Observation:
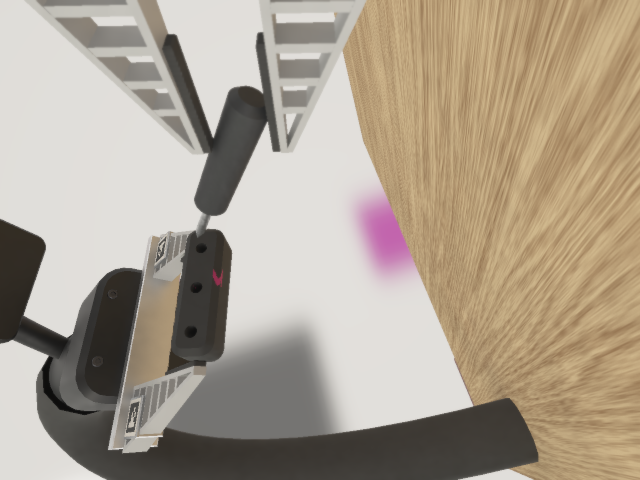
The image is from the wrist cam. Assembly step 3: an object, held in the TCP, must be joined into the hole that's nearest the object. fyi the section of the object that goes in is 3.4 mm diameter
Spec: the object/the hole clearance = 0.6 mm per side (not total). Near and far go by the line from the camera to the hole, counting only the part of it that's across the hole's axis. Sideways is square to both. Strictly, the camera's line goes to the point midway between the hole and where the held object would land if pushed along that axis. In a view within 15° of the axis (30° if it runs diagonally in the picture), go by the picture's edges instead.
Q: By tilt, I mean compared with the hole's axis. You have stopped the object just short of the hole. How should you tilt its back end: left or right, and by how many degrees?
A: Left, 25°
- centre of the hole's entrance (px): (201, 248)
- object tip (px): (197, 237)
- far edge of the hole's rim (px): (198, 244)
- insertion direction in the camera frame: [0.01, 0.45, 0.89]
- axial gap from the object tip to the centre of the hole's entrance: 8.4 mm
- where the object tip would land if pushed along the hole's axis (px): (204, 246)
